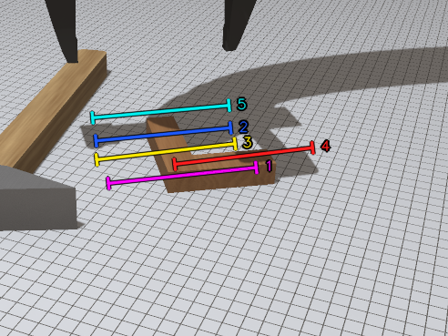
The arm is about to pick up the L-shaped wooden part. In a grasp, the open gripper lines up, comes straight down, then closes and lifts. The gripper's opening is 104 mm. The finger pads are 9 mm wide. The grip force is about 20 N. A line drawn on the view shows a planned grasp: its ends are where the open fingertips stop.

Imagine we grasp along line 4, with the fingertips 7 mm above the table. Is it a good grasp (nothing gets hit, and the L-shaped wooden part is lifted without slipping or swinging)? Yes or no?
No
